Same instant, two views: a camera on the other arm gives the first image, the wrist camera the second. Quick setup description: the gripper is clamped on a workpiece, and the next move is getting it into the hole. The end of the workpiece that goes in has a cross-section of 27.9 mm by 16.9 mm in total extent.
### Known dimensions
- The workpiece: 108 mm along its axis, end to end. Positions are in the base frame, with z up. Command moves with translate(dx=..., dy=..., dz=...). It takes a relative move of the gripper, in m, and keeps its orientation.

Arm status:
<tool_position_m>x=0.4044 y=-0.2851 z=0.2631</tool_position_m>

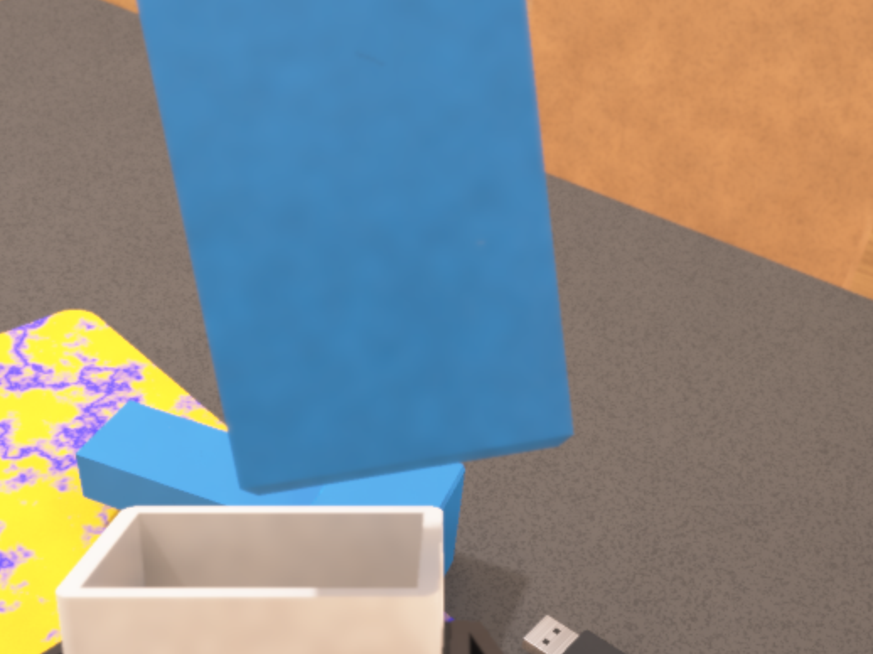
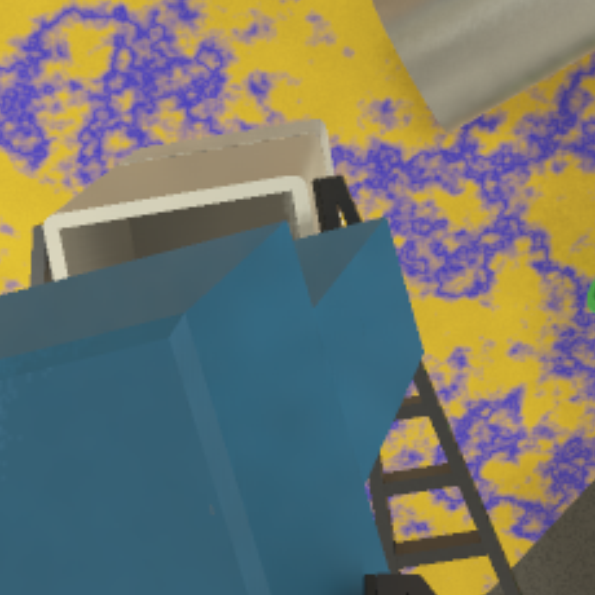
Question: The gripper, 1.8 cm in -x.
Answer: translate(dx=-0.0180, dy=0.0000, dz=0.0000)
